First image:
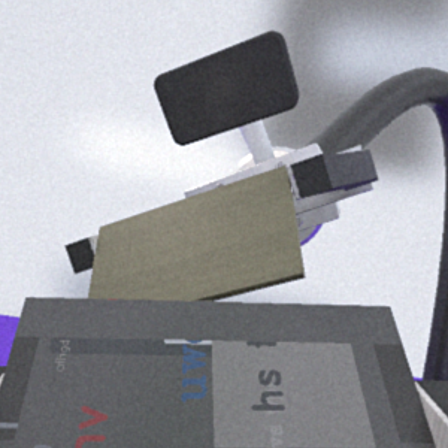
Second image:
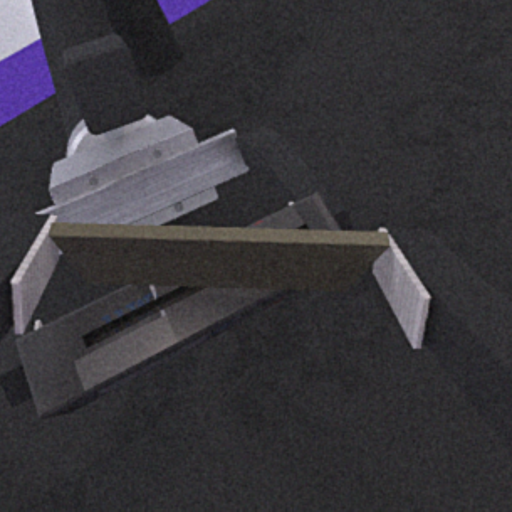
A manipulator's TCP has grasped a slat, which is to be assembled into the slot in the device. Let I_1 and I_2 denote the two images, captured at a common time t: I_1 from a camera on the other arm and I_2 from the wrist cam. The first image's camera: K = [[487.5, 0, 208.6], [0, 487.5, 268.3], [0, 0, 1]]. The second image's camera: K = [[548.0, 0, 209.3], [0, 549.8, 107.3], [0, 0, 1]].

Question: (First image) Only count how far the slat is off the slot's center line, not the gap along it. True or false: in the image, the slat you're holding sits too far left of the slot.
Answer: True

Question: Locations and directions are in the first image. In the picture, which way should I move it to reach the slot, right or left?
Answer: right

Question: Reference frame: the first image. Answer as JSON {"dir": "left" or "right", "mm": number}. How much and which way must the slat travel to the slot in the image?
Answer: {"dir": "right", "mm": 2.6}

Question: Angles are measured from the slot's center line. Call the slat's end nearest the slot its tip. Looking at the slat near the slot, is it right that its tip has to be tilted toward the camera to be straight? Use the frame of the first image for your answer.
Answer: Yes

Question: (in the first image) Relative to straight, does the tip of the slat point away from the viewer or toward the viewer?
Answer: away

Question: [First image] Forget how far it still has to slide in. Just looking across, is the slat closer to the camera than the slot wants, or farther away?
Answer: farther away
